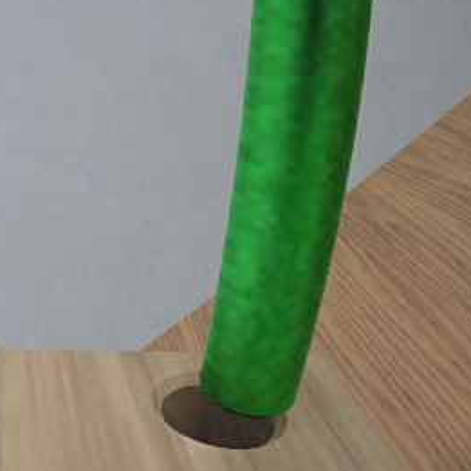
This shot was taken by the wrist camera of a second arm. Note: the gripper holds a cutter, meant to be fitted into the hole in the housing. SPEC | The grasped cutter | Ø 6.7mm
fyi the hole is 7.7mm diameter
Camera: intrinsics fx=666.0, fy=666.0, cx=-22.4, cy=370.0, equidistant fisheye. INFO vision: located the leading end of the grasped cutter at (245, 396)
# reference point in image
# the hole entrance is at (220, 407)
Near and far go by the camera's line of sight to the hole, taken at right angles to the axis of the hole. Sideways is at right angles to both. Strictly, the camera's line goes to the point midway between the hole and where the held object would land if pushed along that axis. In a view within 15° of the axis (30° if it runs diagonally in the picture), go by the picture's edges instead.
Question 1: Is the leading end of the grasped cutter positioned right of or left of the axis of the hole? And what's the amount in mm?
1 mm right
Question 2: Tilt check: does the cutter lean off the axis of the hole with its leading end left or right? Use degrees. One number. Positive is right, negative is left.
0
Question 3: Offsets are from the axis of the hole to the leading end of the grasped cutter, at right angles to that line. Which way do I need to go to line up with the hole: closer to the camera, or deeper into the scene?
Closer to the camera.
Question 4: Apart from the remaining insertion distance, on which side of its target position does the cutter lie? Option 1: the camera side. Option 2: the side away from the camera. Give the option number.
2
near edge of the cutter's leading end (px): (241, 416)
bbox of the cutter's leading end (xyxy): [207, 375, 283, 418]
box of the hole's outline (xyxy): [162, 376, 277, 442]
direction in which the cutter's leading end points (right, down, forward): [-0.01, 0.86, 0.51]
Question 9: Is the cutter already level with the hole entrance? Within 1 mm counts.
yes
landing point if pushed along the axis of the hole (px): (244, 398)
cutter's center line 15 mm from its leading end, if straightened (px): (290, 173)
